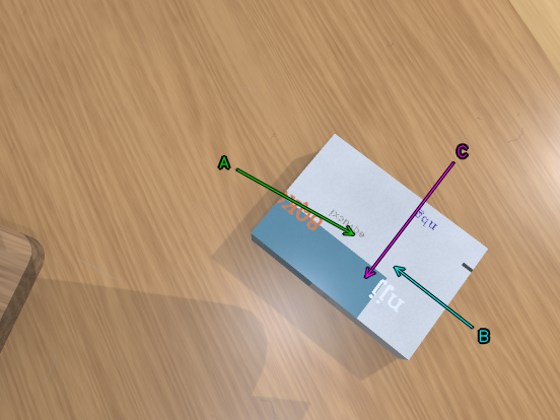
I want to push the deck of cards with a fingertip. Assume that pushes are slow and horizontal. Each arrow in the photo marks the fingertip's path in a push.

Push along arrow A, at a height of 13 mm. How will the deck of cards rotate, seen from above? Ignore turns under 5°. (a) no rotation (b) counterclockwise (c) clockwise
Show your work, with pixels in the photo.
The push goes from [237, 169] to [353, 234].
In the photo, it goes mostly right.
The center of mass is at [365, 244].
The push's line passes through the center of mass.
Pushing right, through the center of mass, slides it with almost no turn.
Answer: a
